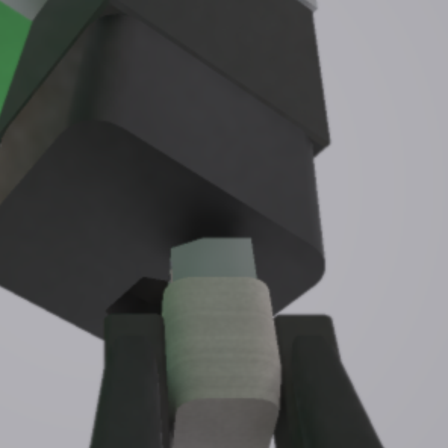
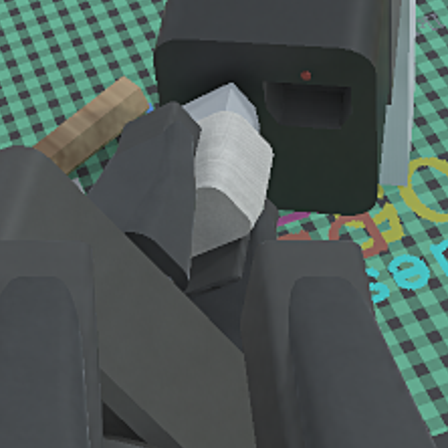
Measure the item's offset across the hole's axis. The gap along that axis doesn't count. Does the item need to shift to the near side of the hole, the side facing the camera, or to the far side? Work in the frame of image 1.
far
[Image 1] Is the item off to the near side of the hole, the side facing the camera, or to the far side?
near
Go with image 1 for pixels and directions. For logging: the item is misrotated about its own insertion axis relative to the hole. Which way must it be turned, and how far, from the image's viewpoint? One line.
clockwise 34 degrees
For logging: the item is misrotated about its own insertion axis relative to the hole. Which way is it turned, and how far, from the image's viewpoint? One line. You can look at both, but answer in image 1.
counterclockwise 34 degrees
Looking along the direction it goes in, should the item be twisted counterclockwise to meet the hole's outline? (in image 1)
No.
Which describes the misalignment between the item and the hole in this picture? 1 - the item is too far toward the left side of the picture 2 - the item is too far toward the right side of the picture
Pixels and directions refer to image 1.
2
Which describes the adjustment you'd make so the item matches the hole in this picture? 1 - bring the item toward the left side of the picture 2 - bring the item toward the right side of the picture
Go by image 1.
1
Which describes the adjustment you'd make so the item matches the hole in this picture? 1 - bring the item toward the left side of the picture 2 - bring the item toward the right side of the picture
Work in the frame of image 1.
1
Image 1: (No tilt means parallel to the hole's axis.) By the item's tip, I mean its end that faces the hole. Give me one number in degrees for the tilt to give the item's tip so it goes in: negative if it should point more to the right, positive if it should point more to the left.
-6°
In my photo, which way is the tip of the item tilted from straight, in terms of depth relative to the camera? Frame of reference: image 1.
Toward the camera
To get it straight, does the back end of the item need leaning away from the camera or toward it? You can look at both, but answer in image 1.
Toward the camera
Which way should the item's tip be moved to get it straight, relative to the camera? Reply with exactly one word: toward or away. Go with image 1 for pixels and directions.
away
